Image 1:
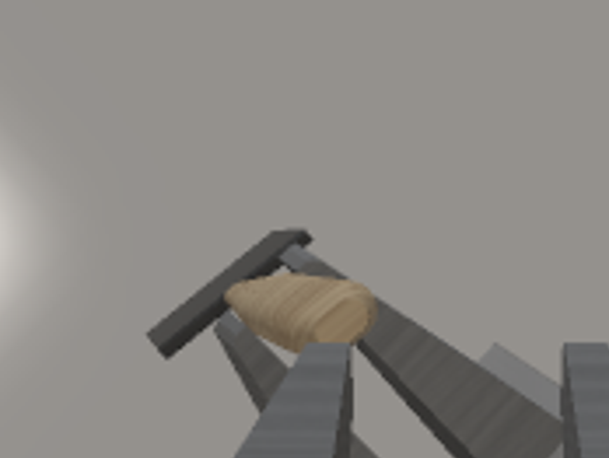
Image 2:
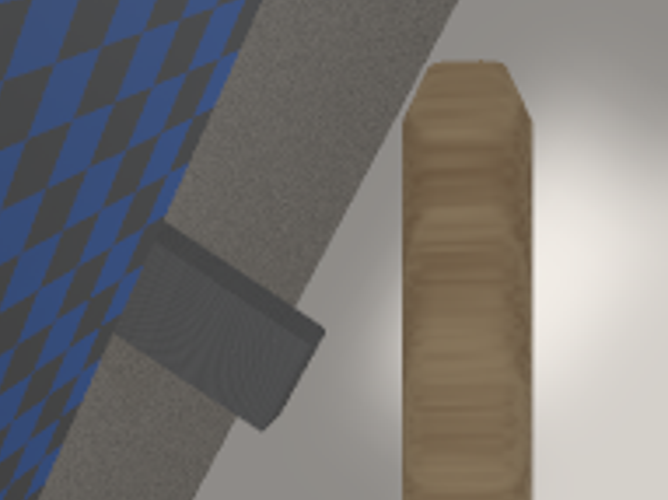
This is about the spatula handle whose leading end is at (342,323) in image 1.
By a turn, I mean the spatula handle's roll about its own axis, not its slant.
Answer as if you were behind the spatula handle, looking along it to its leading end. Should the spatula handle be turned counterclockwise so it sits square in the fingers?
no
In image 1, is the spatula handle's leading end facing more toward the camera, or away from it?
toward
